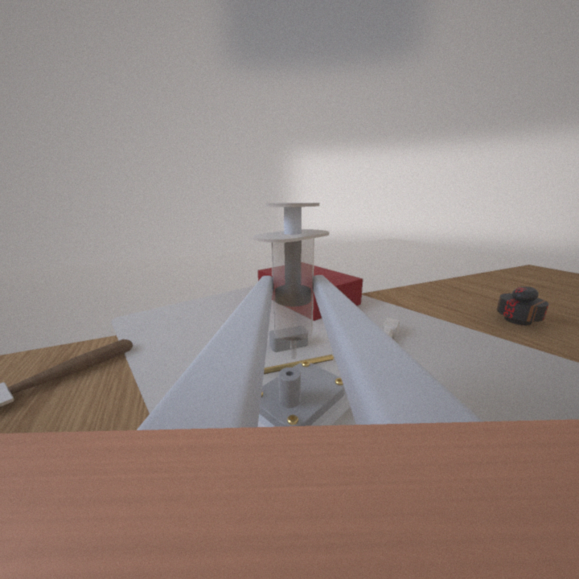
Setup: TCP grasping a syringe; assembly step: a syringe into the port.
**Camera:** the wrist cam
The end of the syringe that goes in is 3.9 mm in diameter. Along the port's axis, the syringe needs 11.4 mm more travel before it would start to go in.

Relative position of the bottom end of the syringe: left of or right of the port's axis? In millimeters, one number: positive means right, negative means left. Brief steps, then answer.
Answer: Tip at (293, 357), port at (289, 373)
Gap along the axis ≈ 11.4 mm
Pushed straight in, it lands at (293, 373)
Its miss has a component of 3.9 px right
Scale that way ≈ 1.62 px/mm
Offset = 3.9 / 1.62 = 2.4 mm
So: 2.4
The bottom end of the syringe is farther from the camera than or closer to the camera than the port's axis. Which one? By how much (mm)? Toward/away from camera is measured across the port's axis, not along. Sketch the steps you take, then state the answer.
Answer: Tip at (293, 357), port at (289, 373)
Gap along the axis ≈ 11.4 mm
Pushed straight in, it lands at (293, 373)
Its miss has a component of 0.4 px closer to the camera
Scale that way ≈ 0.99 px/mm
Offset = 0.4 / 0.99 = 0.4 mm
So: 0.4 mm closer
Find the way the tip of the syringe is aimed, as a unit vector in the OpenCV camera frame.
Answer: [0.01, 0.95, 0.32]
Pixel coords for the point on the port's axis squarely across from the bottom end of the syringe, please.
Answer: (289, 357)
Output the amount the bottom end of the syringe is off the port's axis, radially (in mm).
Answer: 2.4
